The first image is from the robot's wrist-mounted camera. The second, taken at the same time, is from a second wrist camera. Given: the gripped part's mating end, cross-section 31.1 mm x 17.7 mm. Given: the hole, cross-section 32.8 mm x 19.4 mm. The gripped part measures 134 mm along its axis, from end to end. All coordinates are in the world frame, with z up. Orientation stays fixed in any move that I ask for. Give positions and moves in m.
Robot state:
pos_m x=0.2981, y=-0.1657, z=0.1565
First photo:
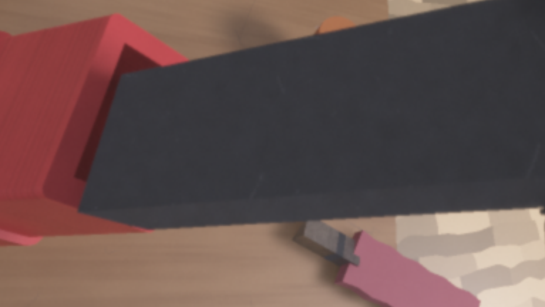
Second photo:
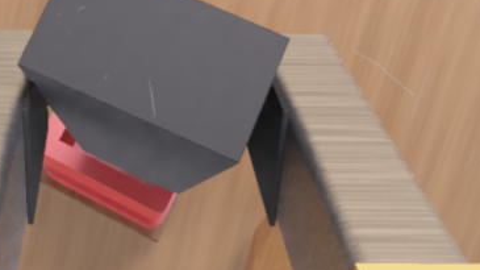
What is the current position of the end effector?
x=0.2981, y=-0.1657, z=0.1565
